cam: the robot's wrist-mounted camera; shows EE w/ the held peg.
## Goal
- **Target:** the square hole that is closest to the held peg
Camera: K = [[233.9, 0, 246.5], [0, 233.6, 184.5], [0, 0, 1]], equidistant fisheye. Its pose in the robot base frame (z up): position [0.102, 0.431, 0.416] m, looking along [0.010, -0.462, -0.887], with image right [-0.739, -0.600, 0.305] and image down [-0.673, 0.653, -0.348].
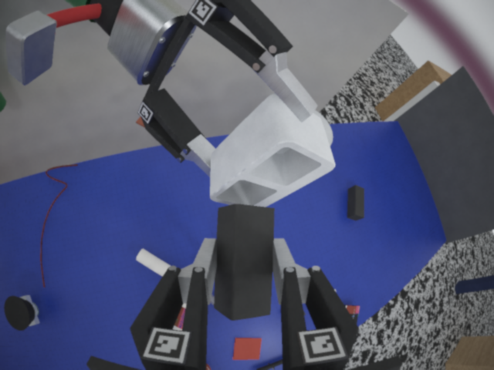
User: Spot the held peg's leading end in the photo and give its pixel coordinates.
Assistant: x=245, y=208
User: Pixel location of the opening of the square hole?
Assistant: x=246, y=194
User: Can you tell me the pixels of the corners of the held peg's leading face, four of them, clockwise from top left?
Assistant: x=217, y=207, x=236, y=203, x=275, y=208, x=252, y=211
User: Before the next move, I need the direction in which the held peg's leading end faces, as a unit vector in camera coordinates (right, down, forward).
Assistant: [0.04, -0.97, 0.22]
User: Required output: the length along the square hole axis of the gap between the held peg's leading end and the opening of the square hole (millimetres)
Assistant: 11 mm
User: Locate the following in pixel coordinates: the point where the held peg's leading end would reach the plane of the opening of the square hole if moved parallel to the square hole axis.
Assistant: x=244, y=194
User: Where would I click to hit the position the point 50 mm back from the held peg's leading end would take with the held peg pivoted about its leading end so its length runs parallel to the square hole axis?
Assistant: x=249, y=276
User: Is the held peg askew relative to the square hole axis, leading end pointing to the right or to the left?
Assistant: right
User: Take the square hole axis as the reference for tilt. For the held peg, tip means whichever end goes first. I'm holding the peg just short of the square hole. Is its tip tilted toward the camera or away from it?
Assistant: Toward the camera.
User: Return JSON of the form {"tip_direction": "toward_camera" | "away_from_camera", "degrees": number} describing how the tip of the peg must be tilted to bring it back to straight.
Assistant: {"tip_direction": "away_from_camera", "degrees": 15}
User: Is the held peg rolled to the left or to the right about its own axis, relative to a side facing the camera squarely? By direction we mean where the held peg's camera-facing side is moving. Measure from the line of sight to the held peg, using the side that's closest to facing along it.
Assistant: right
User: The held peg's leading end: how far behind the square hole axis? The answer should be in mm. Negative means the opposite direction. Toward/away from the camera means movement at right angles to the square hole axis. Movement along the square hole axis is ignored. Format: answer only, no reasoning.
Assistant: 0
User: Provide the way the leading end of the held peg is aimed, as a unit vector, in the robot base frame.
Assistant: [0.63, -0.76, 0.15]
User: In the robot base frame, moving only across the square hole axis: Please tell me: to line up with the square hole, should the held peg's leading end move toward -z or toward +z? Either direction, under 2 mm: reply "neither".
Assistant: neither
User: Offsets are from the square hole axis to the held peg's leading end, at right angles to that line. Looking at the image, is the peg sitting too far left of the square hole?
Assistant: Yes
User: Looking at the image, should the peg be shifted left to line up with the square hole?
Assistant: No
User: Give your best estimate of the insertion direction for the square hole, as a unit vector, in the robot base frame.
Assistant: [0.64, -0.76, -0.13]
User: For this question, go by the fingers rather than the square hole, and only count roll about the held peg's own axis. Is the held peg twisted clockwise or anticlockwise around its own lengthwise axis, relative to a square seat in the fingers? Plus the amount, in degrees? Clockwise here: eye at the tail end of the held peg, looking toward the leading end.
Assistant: clockwise, 29°
